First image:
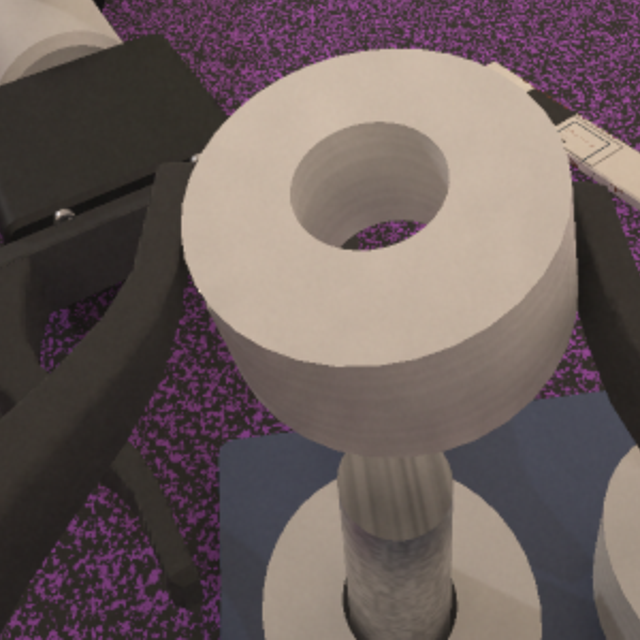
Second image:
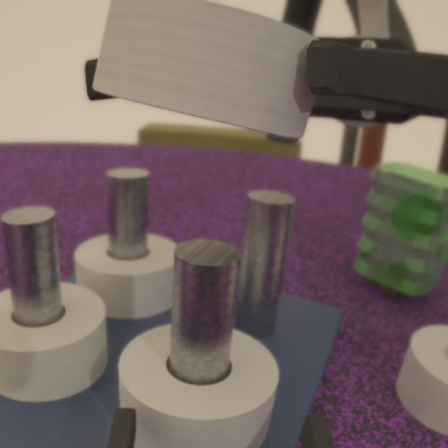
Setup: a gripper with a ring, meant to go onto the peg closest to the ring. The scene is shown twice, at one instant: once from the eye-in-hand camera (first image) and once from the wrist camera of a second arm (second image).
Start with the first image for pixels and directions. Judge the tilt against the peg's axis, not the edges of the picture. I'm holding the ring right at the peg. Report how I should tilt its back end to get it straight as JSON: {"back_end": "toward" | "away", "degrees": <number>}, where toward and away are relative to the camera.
{"back_end": "away", "degrees": 7}
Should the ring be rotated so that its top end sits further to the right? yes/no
yes
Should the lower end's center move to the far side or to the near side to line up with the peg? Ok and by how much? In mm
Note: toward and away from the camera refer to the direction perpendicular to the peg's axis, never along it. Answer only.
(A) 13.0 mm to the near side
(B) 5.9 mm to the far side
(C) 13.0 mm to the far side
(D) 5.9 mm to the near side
D
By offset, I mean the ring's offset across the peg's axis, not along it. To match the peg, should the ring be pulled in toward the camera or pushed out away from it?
Pulled in
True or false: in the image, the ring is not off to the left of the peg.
True
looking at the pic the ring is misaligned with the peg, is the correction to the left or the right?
to the left
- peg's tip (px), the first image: (394, 480)
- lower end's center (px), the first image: (395, 279)
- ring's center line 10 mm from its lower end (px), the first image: (381, 230)
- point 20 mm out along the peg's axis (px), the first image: (391, 390)
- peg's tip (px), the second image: (207, 251)
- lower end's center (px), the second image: (198, 108)
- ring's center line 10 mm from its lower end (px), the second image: (210, 61)
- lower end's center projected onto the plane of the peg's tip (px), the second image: (190, 258)
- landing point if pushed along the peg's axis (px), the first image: (400, 440)
